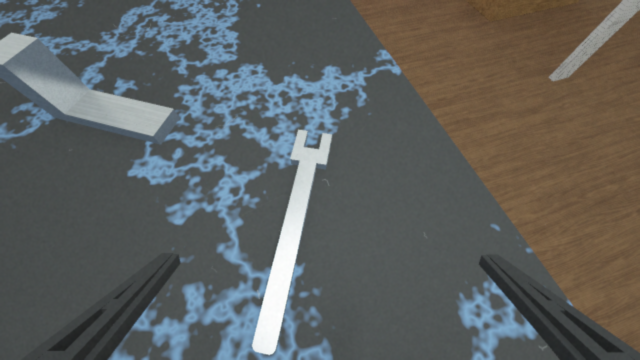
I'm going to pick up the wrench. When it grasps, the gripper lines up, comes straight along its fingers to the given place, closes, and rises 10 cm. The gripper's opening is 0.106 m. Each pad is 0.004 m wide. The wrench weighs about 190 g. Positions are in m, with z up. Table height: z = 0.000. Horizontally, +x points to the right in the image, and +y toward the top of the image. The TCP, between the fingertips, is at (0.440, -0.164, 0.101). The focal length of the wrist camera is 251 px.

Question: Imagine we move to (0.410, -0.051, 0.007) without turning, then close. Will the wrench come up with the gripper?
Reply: Yes.

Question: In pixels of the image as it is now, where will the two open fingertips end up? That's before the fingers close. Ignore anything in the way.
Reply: (231, 149) and (349, 149)
